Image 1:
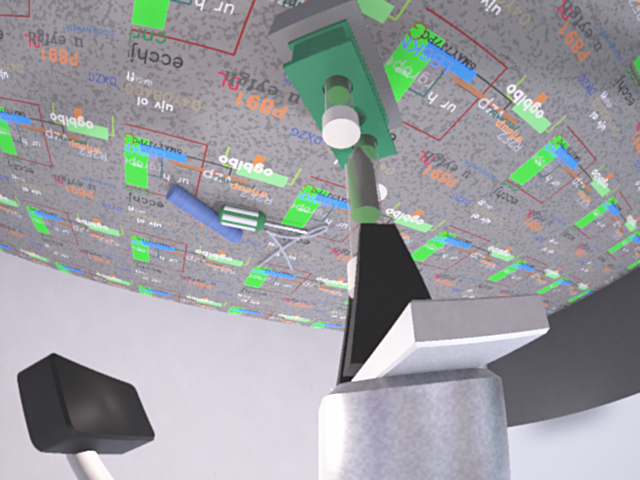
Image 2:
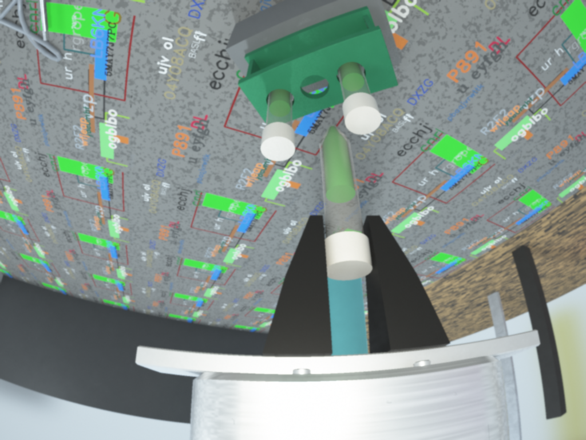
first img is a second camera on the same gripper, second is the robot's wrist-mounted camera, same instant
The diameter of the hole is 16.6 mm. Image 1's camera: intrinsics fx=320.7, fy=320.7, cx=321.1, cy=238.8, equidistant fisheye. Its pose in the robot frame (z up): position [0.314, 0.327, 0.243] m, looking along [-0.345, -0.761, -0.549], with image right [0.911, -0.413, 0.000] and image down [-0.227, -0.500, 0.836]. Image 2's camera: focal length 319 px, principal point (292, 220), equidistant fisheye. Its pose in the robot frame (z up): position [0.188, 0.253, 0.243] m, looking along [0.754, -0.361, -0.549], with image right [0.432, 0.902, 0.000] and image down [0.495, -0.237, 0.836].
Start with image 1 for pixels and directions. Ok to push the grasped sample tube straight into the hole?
No. Move the grasped sample tube 1 mm to the left and 7 mm further from the camera. Then push it straight in.
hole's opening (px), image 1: (352, 117)
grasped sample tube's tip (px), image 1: (358, 148)
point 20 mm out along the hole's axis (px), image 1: (354, 138)
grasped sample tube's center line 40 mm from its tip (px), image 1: (365, 212)
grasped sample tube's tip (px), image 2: (332, 127)
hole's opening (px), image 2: (314, 87)
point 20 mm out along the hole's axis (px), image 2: (316, 107)
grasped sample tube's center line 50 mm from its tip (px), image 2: (342, 210)
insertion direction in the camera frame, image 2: [0.00, -0.84, 0.55]
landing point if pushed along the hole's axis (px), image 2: (326, 87)
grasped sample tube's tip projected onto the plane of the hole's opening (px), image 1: (353, 108)

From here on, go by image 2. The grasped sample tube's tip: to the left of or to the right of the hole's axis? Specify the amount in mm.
right, 7 mm

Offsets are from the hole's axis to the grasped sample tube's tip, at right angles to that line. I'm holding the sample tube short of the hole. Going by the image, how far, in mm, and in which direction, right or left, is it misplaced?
7 mm, right
